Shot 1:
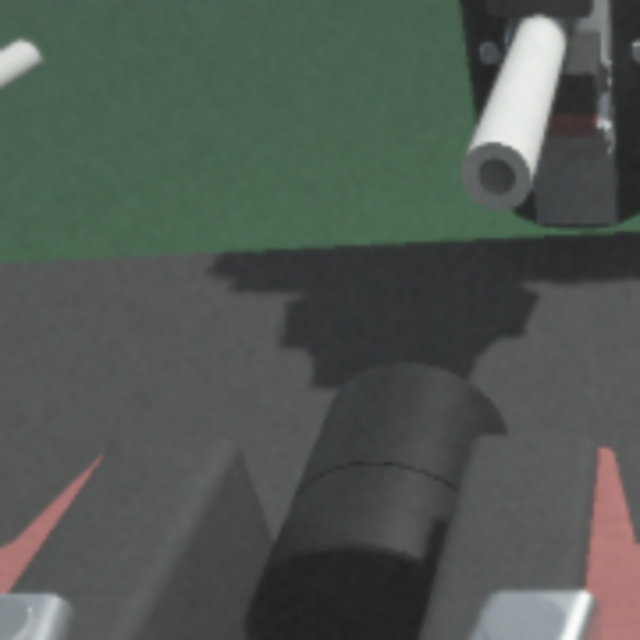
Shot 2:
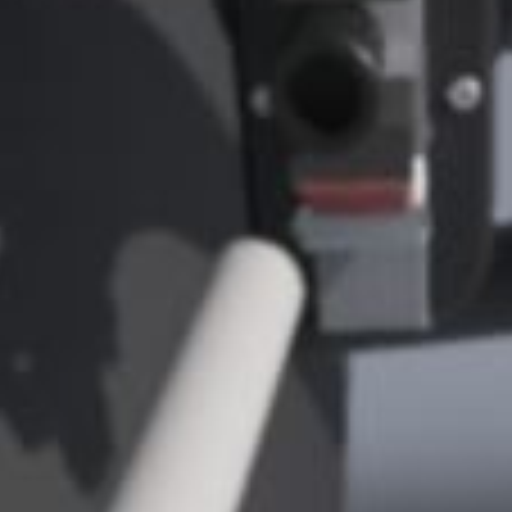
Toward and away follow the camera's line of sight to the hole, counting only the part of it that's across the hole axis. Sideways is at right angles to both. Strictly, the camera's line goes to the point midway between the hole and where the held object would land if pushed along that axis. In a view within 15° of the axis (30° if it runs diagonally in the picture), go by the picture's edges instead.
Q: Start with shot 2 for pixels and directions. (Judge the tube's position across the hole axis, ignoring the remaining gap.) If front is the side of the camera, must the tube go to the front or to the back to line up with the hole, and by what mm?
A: To the front, 2 mm.

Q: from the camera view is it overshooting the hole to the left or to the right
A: to the left

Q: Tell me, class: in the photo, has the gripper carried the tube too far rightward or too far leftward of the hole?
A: It has carried it too far leftward.

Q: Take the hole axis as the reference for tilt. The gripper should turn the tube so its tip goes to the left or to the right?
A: So the tip goes to the left.

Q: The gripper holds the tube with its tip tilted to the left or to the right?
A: The tip is tilted to the right.
